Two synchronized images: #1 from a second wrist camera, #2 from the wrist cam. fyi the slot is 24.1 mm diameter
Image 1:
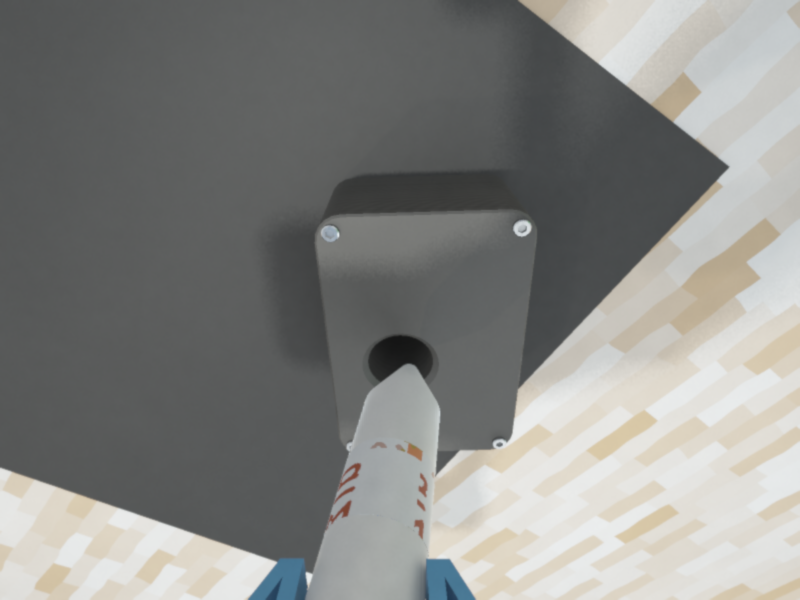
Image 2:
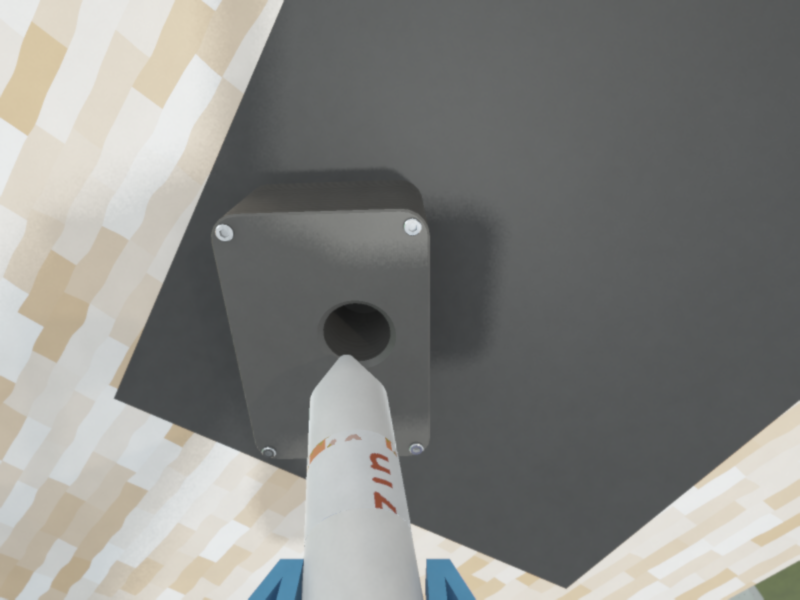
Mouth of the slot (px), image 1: [400, 365]
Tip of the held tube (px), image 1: [409, 371]
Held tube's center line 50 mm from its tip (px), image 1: [387, 488]
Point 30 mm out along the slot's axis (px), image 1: [401, 424]
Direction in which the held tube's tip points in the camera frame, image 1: [0.14, -0.45, 0.88]
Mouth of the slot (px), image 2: [356, 336]
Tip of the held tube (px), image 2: [346, 361]
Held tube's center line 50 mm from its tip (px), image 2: [354, 481]
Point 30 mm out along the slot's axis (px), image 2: [348, 388]
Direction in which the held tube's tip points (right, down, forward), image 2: [-0.14, -0.47, 0.87]
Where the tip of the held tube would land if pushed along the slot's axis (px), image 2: [348, 347]
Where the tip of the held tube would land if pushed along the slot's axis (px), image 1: [408, 355]

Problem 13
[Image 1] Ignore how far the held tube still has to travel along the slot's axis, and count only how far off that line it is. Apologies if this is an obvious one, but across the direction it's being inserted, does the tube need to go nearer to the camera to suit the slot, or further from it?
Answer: further

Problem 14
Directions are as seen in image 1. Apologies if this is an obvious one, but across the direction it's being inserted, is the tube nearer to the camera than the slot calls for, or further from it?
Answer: nearer

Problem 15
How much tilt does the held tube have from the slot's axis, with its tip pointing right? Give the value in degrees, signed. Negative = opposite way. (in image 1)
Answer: 8

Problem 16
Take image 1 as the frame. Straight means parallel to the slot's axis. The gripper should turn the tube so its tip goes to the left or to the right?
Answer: So the tip goes to the left.

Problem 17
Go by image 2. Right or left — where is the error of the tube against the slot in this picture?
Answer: Left
